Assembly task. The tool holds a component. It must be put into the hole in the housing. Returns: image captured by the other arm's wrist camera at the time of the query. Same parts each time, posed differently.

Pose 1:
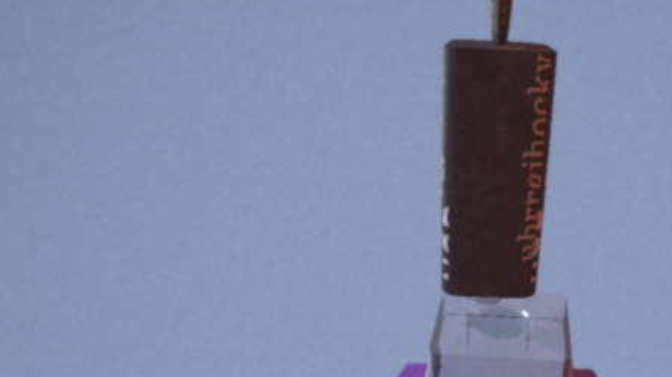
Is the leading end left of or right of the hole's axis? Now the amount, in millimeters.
left, 3.3 mm
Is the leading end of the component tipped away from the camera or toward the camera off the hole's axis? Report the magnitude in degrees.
toward, 2°
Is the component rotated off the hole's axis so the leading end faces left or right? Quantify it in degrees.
left, 2°
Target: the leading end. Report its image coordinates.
(486, 297)
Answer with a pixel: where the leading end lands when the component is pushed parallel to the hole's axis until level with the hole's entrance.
(486, 325)

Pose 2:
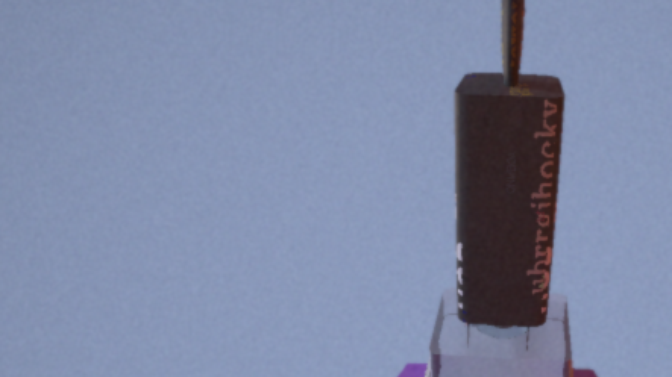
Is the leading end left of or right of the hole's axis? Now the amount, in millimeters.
0.0 mm
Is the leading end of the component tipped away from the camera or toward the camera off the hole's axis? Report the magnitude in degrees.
0°
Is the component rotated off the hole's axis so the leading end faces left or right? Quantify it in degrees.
0°
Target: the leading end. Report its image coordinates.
(502, 320)
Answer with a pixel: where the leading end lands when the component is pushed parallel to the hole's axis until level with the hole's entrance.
(502, 320)
